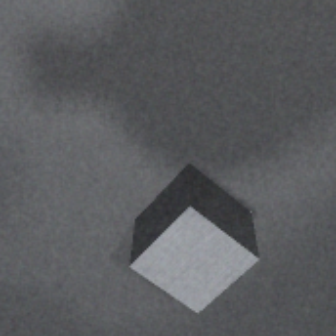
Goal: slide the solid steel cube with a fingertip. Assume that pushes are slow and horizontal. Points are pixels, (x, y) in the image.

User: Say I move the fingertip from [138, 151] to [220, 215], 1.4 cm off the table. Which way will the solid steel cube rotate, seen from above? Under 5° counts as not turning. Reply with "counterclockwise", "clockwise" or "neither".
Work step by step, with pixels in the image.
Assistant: In the image, it goes mostly right.
The center of mass is at [193, 238]. Projected to the push's height, it's at [193, 232].
The push's line passes above the center of mass.
Pushing right, above the center of mass, turns it clockwise.
Answer: clockwise
